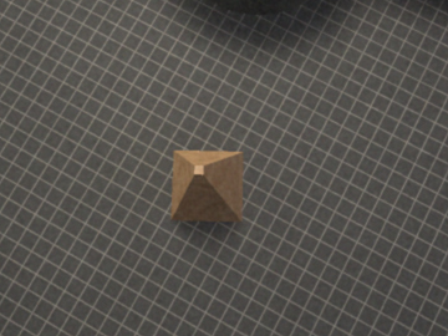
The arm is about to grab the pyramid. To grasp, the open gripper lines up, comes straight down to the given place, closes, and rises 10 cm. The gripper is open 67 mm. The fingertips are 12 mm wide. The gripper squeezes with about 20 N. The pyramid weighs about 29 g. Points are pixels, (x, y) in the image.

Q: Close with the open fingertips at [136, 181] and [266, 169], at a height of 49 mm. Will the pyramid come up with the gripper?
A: Yes.
